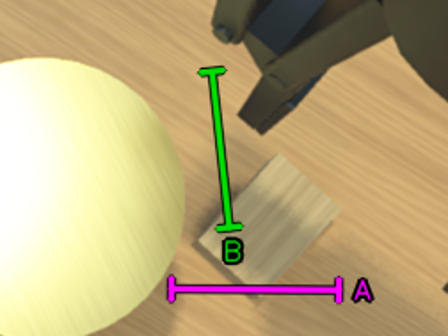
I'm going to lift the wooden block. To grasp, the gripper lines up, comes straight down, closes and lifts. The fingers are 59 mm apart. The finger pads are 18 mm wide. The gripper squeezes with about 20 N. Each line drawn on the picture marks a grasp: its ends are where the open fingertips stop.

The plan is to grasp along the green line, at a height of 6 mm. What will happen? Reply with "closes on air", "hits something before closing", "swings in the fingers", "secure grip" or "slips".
hits something before closing
